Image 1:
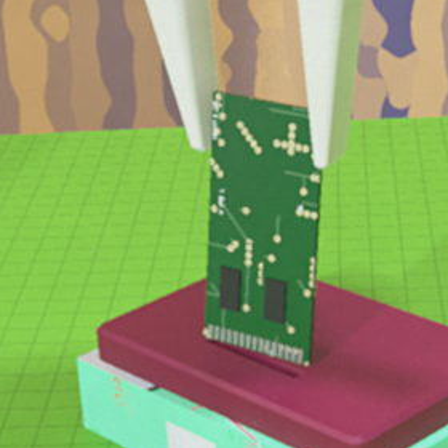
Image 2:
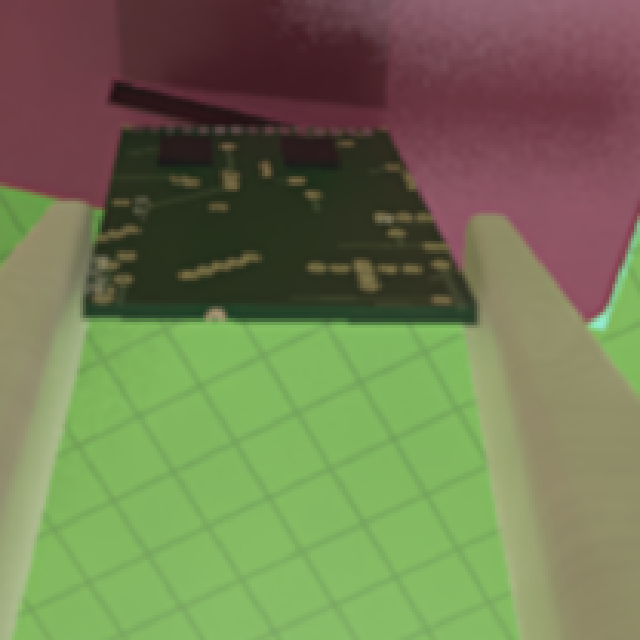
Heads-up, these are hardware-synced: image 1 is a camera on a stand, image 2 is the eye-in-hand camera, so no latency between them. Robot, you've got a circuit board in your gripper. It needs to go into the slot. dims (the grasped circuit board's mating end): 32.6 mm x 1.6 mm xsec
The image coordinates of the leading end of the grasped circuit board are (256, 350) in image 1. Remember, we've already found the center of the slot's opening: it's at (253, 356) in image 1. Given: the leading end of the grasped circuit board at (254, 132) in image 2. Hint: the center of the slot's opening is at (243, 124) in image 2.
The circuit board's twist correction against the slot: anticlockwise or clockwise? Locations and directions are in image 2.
The twist correction is clockwise.
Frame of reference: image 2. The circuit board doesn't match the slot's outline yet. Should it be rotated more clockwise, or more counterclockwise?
It should be rotated more clockwise.
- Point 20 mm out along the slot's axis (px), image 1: (249, 287)
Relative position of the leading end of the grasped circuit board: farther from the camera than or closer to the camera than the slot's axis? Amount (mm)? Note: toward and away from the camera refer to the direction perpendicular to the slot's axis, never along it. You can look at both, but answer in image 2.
Farther, 0.2 mm
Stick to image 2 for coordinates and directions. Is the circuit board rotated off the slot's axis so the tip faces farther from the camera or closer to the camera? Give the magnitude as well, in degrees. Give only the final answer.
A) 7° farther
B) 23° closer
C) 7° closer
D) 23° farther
A
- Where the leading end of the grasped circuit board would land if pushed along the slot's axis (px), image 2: (254, 126)
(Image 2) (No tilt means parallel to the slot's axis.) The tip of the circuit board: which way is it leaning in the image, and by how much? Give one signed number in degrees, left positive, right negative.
2°
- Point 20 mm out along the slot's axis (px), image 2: (240, 183)
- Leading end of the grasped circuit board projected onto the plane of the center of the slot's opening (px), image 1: (257, 357)
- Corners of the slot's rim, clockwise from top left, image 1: (205, 340), (213, 336), (303, 373), (295, 377)
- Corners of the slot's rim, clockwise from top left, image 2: (113, 80), (378, 146), (372, 167), (108, 103)
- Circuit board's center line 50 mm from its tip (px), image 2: (271, 250)
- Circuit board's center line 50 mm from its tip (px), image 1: (265, 168)
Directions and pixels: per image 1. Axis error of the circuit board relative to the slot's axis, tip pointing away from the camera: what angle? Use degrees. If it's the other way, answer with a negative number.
-5
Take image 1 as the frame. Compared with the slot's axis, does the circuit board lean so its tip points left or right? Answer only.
Left
